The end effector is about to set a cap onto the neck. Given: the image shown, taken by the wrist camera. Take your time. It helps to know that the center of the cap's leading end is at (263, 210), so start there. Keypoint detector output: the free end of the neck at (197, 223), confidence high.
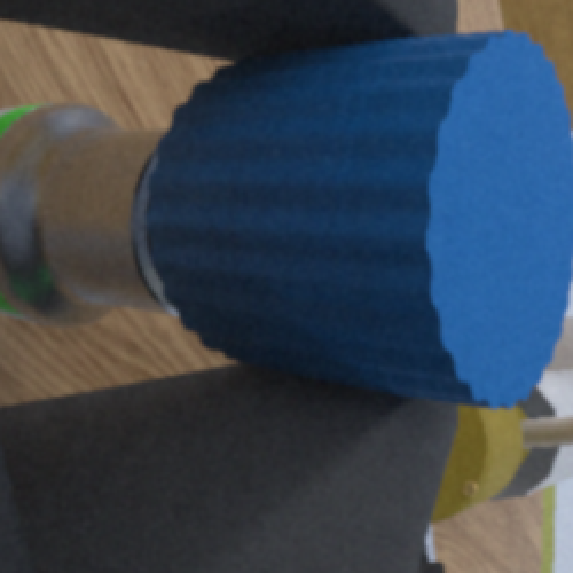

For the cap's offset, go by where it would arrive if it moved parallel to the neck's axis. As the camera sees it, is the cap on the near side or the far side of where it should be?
the near side
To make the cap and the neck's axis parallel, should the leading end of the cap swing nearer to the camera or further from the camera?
Nearer
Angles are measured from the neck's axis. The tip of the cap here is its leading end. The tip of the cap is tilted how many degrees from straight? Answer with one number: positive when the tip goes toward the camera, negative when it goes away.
-8°
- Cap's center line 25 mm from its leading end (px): (498, 219)
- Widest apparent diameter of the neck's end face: 183 px
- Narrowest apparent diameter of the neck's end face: 113 px
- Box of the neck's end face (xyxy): [135, 131, 249, 314]
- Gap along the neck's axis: 14.3 mm
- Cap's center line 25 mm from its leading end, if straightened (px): (514, 219)
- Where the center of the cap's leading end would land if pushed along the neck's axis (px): (162, 206)
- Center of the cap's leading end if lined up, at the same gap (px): (296, 228)
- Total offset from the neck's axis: 6.2 mm
